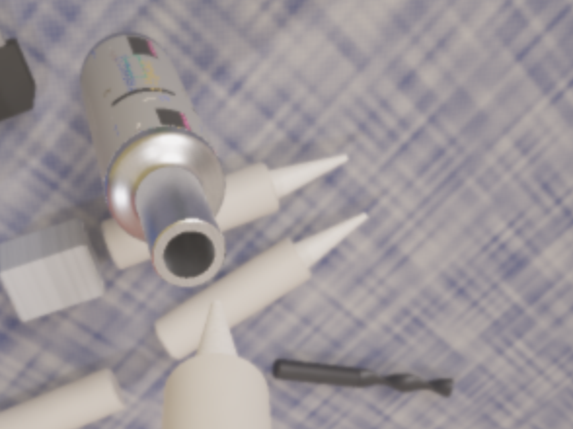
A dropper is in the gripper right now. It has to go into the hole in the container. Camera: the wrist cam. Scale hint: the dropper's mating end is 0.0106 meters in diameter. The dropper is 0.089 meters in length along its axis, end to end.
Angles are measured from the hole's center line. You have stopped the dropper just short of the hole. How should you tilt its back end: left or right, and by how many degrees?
Right, 11°
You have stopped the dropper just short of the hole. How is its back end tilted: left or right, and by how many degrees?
Left, 11°
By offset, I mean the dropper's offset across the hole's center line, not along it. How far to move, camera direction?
5.2 mm away from the camera.
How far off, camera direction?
5.2 mm too close to the camera.
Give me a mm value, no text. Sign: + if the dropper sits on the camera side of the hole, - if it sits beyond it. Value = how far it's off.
5.2
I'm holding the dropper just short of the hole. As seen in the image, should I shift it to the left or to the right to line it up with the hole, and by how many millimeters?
To the left, 1.7 mm
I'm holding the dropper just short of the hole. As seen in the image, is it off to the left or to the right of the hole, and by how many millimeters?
To the right, 1.7 mm
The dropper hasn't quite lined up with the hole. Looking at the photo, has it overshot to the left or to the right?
It has overshot to the right.
